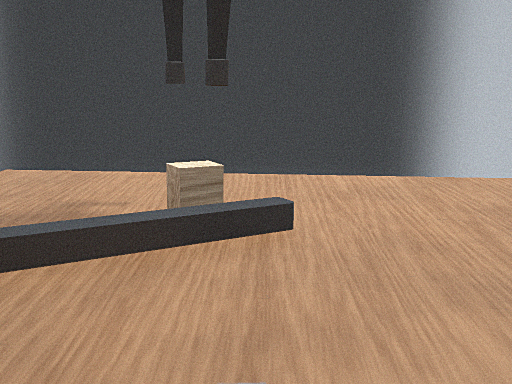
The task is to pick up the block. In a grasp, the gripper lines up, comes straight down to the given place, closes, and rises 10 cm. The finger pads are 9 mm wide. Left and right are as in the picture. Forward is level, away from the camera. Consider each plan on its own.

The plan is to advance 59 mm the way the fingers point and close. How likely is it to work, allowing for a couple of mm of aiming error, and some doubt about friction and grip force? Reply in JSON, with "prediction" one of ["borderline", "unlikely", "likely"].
{"prediction": "likely"}

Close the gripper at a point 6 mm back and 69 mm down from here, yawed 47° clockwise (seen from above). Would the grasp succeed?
Yes

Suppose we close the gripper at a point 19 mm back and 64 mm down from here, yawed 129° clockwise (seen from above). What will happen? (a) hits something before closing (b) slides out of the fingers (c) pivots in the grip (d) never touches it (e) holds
b
